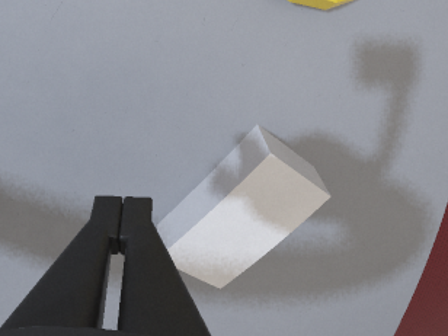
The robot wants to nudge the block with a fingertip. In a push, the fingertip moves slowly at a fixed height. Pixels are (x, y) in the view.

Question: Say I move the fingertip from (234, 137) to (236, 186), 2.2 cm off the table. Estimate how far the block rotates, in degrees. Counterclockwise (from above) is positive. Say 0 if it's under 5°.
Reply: -16
